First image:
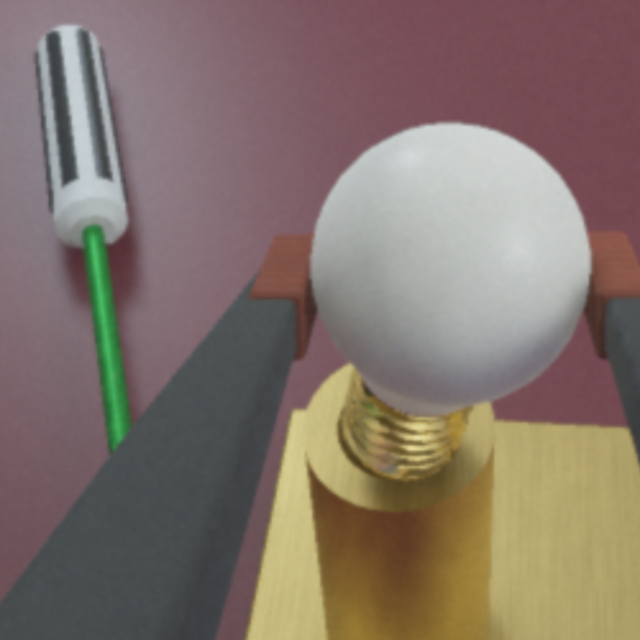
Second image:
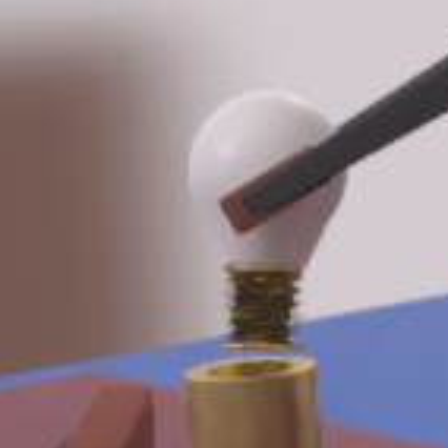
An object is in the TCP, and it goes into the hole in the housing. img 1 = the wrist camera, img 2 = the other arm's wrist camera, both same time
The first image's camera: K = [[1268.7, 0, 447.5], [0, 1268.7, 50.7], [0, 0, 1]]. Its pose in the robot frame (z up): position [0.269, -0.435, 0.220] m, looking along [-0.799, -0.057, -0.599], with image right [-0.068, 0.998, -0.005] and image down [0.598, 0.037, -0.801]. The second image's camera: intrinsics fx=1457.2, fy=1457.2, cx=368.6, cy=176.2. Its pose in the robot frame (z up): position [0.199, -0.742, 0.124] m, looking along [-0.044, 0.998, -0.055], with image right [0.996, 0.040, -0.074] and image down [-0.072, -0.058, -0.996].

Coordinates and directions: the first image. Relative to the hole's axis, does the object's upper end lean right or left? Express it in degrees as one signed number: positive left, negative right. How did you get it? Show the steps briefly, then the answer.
Leading end at [401, 425]
50 mm back along its center line: [471, 191]
If it were straight, that would be at [389, 151]
The difference has a component of 79.1 px right
At about 8.9 px/mm, that's 79.1 / 8.9 = 8.9 mm
Its upper end leans asin(8.9 / 50) = 10° that way, so its leading end points left
So: -10
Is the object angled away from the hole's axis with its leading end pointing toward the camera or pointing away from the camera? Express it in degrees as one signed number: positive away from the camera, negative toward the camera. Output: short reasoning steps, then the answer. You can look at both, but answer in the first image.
If it were straight, the object would be seen about 37° from end-on
It's seen about 31° from end-on
Its upper end leans 37 - 31 = 6° toward the camera, so its leading end points away from the camera
So: 6
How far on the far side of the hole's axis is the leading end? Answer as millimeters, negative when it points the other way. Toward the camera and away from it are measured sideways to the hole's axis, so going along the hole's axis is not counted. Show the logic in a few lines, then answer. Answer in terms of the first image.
The first image: leading end at [401, 425], hole at [399, 426]
The second image: leading end at [261, 350], hole at [250, 368]
Let g be the gap along the axis, d the offset away from the first image's camera, and s the offset to the right in the first image
s ≈ 0.3 mm
In the first image it looks 0.1 mm out along the axis: 0.6 g + 0.8 d = 0.1
In the second image it looks 3.5 mm out along the axis: 0.98 g + 0.18 s = 3.5
Solving: g = 3.5 mm, d = -2.5 mm
So: -2.5
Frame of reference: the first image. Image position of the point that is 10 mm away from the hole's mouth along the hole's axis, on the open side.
[397, 380]
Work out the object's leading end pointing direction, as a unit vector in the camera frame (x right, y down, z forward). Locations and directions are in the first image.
[-0.18, 0.72, 0.67]
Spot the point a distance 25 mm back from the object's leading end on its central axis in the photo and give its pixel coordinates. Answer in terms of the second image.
[265, 228]
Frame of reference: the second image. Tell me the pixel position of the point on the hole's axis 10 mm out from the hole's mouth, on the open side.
[246, 319]
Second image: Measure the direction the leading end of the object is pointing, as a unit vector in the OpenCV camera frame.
[-0.03, 0.99, -0.13]
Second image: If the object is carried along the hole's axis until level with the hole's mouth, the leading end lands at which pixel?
[262, 367]
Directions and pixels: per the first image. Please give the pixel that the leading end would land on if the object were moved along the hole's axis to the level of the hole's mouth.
[402, 441]
